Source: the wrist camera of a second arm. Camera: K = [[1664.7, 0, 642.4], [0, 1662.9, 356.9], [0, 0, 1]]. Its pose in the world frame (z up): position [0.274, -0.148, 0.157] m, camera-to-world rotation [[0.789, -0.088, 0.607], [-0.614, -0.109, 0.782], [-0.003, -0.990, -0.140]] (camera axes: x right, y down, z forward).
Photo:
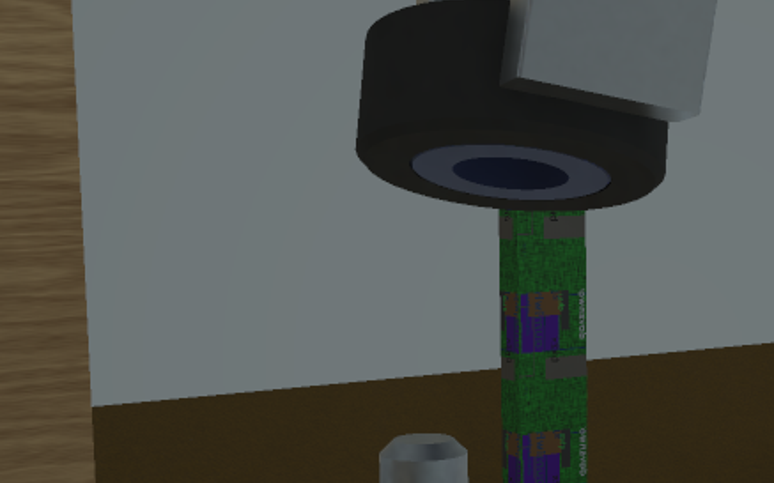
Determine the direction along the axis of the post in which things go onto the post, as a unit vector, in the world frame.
[0.00, 0.00, -1.00]
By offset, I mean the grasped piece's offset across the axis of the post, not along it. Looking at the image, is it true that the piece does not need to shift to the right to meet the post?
Yes
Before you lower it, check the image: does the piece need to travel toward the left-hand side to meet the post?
Yes
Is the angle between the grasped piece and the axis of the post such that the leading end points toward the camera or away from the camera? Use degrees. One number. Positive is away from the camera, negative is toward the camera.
-17
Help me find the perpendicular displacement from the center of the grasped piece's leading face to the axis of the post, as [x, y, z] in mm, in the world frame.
[-5.3, 7.9, 0.0]
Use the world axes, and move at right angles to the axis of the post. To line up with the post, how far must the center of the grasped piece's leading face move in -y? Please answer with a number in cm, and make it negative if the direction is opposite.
-0.79
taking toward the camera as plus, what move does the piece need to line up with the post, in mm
-3.9 mm
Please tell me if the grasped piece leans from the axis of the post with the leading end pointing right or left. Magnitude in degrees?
Left, 5 deg
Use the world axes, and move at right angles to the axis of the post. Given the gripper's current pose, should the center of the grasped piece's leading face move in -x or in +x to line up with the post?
-x
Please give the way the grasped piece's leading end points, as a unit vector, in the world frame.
[-0.23, -0.20, -0.95]
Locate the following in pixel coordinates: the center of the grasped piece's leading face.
[510, 174]
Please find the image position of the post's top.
[423, 438]
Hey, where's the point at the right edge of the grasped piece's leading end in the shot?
[663, 186]
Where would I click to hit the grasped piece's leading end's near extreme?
[519, 129]
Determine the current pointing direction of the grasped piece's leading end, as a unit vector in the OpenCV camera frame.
[-0.06, 0.98, -0.17]
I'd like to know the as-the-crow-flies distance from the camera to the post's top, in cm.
16.3 cm
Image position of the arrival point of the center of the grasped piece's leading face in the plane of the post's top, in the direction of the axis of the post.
[514, 444]
